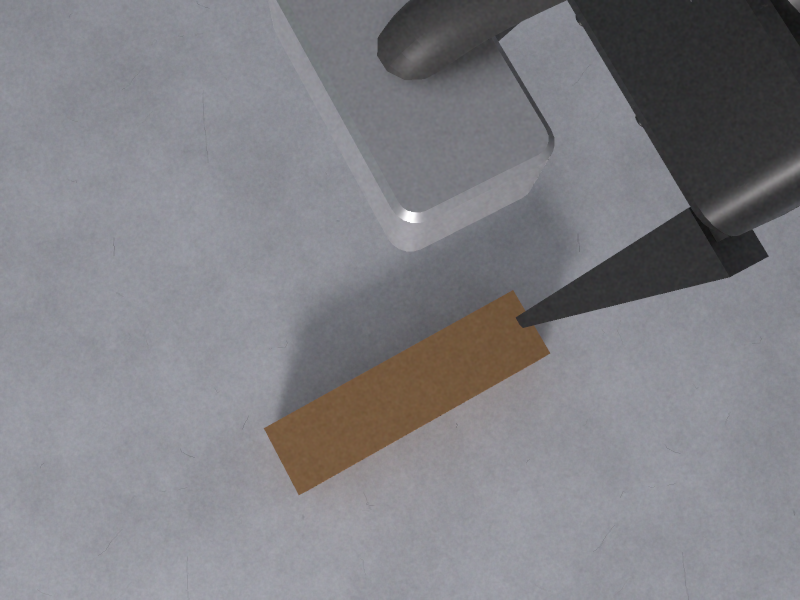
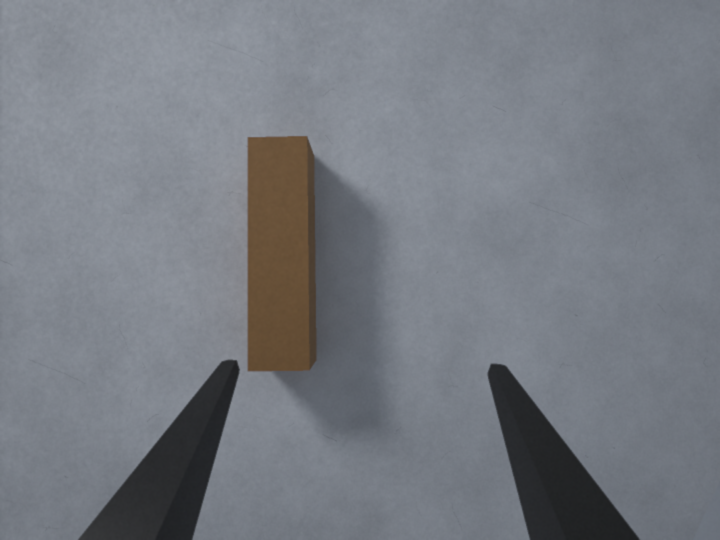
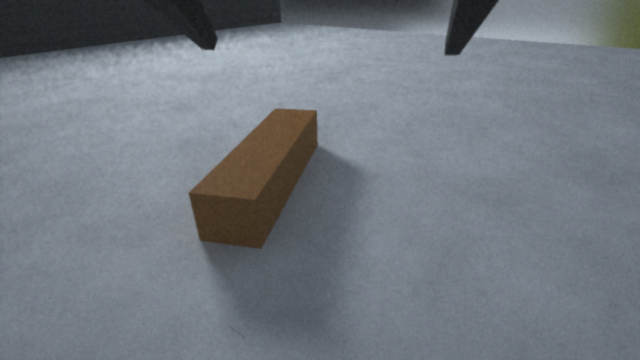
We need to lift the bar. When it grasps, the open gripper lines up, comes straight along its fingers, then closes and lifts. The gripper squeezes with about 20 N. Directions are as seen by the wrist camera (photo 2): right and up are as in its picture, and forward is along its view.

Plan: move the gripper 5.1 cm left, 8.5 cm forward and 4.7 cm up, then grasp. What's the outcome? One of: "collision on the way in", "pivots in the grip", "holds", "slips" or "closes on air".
holds

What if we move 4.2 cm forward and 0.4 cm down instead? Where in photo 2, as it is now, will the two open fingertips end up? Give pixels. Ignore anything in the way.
[268, 349] and [456, 352]

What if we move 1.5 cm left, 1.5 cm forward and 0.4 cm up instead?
[212, 345] and [437, 348]

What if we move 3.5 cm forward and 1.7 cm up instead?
[264, 305] and [461, 308]
